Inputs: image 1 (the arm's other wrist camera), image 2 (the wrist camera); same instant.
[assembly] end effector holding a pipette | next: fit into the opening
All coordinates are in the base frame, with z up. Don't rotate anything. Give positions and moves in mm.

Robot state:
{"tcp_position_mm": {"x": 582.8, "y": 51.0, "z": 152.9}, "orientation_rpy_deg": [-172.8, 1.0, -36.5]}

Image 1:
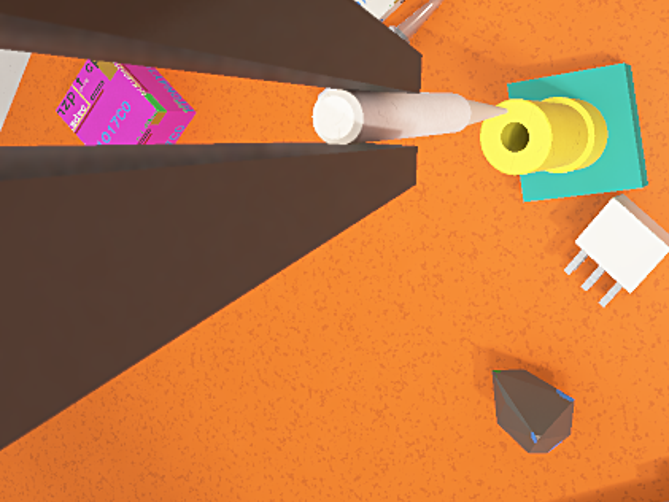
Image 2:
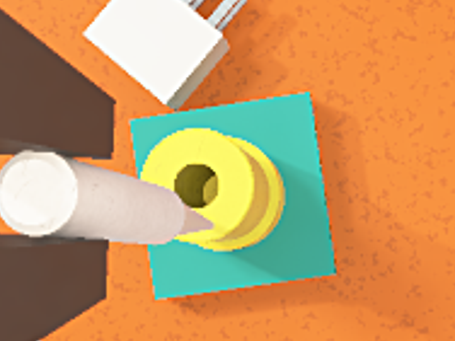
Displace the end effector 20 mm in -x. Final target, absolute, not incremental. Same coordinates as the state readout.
{"x": 562.8, "y": 51.0, "z": 152.9}
